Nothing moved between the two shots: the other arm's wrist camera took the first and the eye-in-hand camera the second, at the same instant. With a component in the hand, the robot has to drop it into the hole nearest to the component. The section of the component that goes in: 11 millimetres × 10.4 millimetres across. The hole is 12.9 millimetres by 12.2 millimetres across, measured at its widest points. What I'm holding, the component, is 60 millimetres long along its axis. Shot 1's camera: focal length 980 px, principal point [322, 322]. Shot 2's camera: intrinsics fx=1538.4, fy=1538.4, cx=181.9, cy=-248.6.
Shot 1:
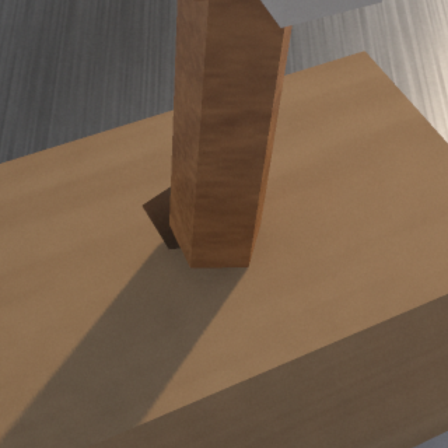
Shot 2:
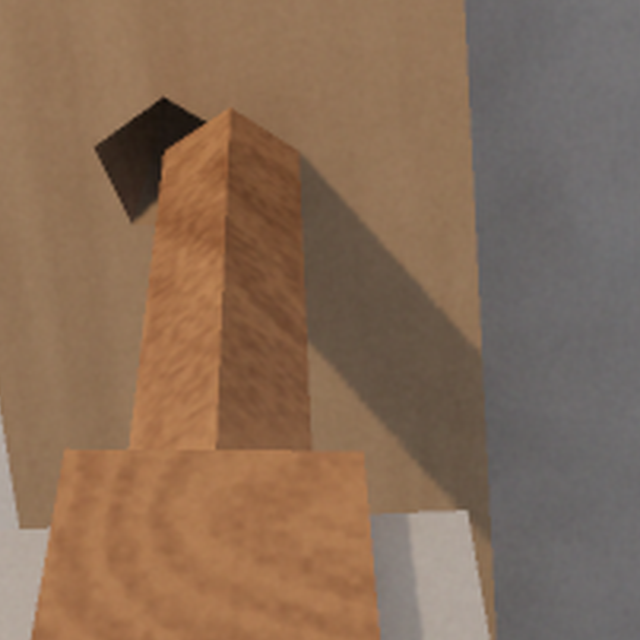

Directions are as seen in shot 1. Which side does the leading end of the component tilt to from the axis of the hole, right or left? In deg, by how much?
4.3 deg left
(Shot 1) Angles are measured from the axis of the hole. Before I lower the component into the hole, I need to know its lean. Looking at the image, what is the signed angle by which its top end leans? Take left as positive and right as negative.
-4.3°
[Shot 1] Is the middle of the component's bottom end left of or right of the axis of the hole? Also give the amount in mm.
2 mm right
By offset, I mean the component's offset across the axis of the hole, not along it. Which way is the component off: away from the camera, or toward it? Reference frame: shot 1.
toward
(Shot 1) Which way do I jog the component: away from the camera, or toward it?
away
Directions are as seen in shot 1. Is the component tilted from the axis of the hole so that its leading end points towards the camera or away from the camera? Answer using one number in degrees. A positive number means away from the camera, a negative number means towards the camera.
+4.1
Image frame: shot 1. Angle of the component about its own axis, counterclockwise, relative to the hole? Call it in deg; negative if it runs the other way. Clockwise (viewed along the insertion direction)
-3.6
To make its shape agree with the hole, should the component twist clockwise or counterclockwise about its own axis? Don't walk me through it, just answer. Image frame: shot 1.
Counterclockwise
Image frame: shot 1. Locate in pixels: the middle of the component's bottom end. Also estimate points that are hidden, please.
[216, 236]
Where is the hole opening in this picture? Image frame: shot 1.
[196, 212]
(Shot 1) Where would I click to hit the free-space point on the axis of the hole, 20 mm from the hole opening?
[190, 82]
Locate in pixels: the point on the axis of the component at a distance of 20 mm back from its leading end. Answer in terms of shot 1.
[228, 115]
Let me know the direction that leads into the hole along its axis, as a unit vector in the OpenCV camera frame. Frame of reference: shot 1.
[-0.07, 0.60, 0.80]
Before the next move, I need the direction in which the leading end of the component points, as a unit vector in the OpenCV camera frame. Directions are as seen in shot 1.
[-0.15, 0.54, 0.83]
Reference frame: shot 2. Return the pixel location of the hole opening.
[172, 168]
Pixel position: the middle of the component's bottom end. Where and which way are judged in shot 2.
[232, 170]
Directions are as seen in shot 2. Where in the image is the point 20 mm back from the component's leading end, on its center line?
[226, 322]
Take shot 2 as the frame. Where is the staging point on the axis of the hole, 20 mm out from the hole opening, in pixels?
[130, 327]
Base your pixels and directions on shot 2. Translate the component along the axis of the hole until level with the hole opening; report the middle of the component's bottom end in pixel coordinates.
[233, 165]
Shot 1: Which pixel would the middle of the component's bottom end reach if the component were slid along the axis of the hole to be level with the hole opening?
[216, 240]
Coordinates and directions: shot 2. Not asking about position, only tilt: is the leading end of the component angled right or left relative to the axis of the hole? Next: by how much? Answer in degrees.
4.6 deg left
